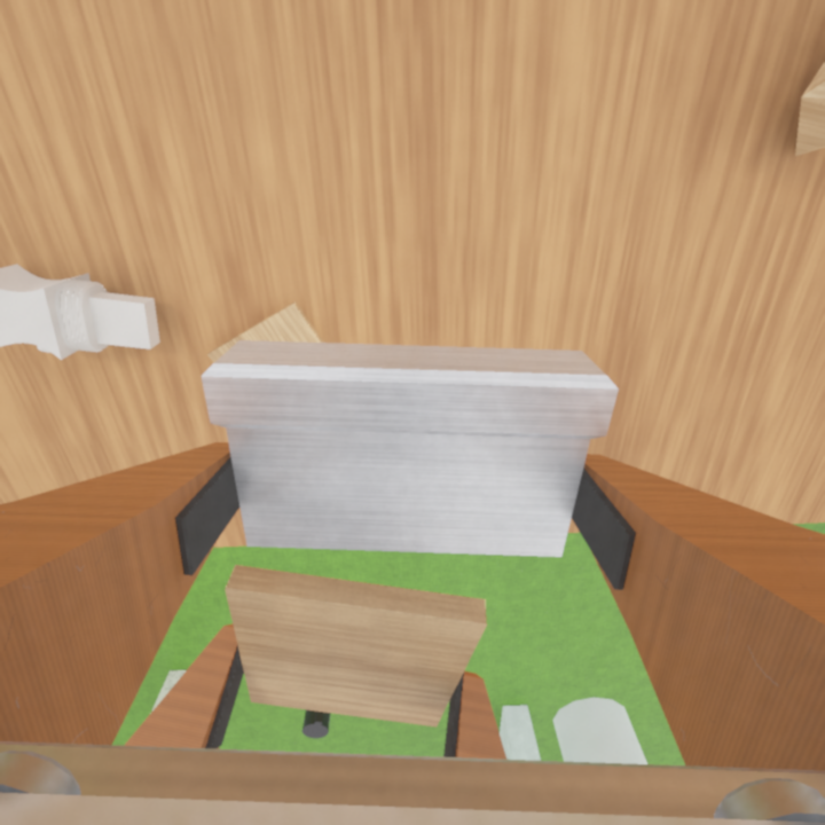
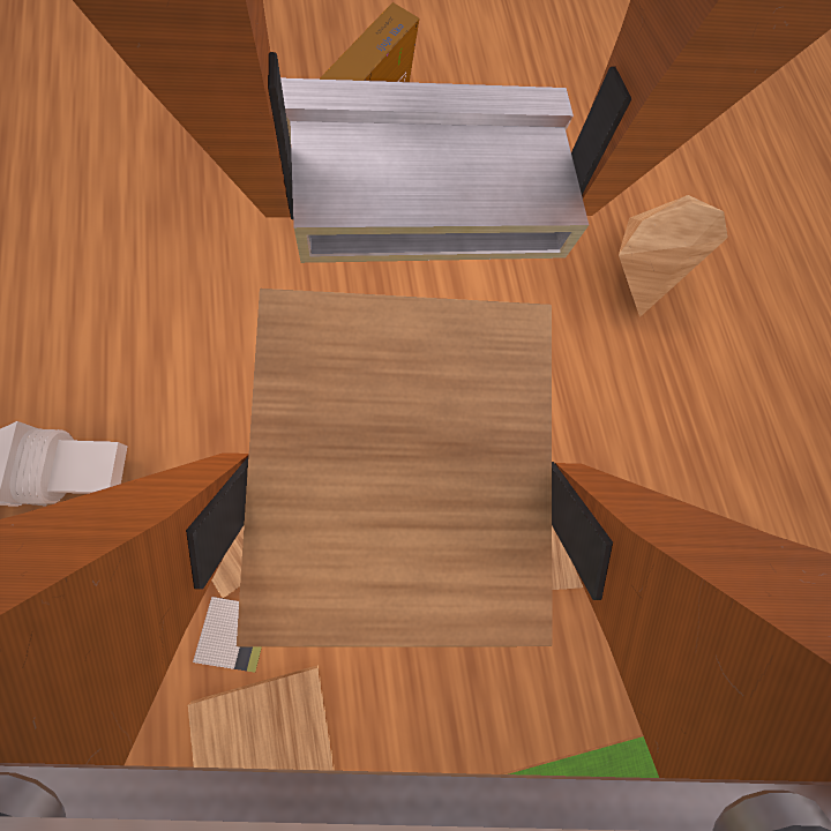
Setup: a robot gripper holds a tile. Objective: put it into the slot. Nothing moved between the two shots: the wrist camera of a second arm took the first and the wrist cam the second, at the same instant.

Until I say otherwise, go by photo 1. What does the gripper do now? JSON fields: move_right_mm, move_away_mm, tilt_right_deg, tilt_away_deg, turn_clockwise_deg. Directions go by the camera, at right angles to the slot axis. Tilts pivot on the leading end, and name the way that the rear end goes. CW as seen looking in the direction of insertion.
{"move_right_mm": 8.8, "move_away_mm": 2.2, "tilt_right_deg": 5, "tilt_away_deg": -12, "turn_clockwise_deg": 2}

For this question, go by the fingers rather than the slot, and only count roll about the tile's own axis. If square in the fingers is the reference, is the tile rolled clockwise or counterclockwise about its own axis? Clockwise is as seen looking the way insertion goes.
Clockwise
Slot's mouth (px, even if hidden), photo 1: [404, 531]
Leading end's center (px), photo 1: [358, 593]
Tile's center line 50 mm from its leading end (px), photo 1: [347, 692]
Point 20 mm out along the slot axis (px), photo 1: [402, 605]
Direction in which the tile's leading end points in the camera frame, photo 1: [0.13, -0.78, -0.61]
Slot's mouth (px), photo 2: [442, 244]
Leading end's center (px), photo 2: [407, 301]
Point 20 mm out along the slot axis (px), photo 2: [455, 337]
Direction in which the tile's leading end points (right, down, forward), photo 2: [0.03, -0.99, 0.10]
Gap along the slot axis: 13.9 mm
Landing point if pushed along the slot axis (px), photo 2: [400, 235]
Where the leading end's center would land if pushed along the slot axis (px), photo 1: [357, 540]
